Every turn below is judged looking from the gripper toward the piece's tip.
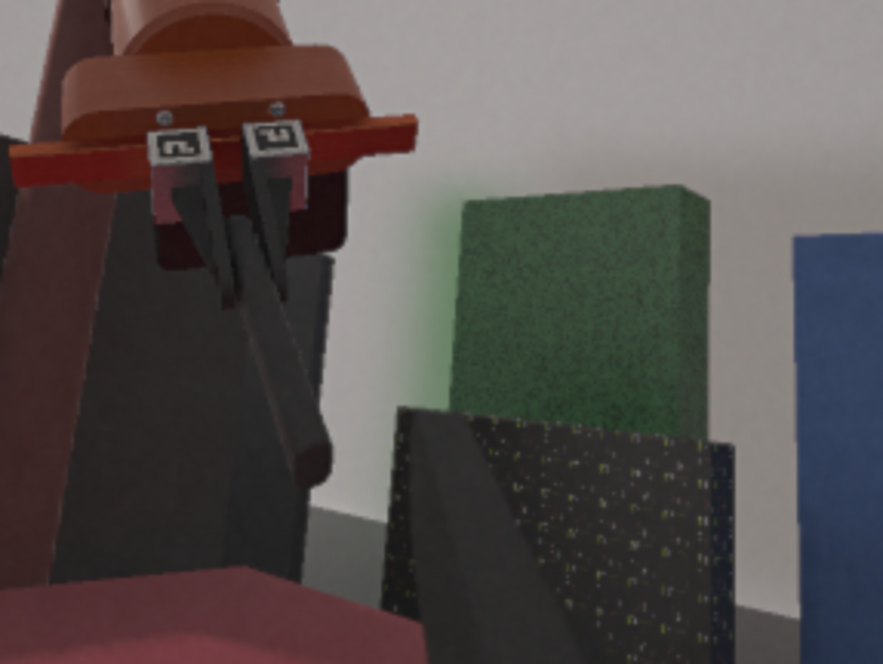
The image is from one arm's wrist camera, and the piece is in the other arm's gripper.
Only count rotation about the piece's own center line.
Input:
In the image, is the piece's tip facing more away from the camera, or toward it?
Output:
toward
